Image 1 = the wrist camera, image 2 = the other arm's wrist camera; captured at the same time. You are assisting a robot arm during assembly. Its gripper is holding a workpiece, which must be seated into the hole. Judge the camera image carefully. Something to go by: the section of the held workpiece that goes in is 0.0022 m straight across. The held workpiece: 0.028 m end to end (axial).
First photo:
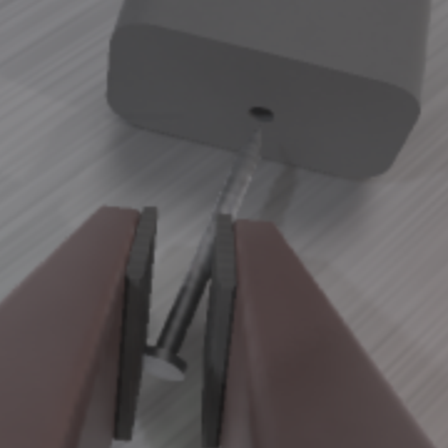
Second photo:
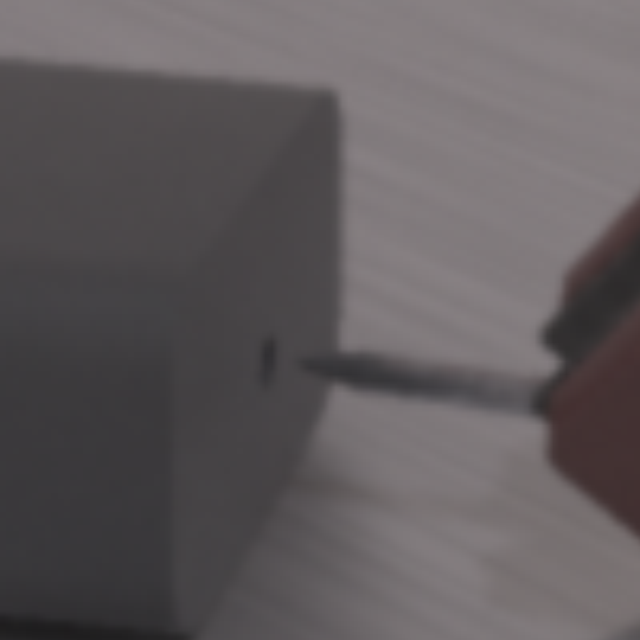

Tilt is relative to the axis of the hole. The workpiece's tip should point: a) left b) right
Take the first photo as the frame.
a
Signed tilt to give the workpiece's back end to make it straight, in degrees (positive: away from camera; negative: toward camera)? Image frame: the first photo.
+1.9°
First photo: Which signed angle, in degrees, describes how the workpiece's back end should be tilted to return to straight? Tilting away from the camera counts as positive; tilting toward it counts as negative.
+1.9°
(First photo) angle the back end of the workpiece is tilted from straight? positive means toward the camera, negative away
+1.9°
